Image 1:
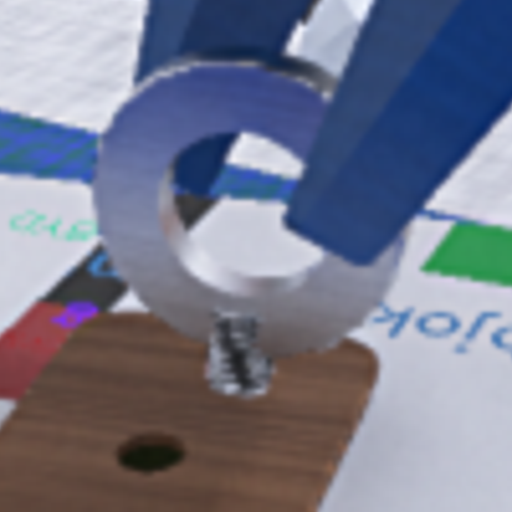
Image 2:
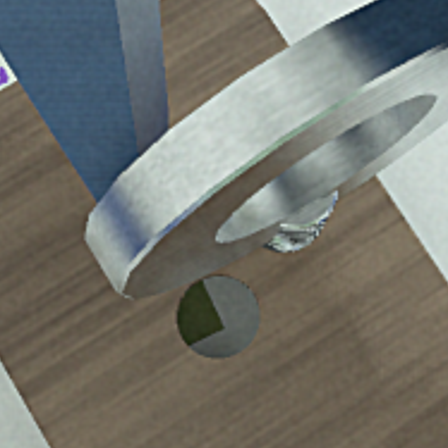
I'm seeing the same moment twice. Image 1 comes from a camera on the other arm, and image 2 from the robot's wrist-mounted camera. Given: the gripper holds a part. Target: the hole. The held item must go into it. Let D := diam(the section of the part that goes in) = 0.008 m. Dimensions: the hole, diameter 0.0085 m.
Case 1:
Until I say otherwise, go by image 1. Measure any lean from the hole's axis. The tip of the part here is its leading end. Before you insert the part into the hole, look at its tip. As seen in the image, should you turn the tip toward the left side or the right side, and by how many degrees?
The right side, 5.4 degrees
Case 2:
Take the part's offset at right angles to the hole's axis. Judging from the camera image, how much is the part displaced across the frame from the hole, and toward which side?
10.9 mm toward the right
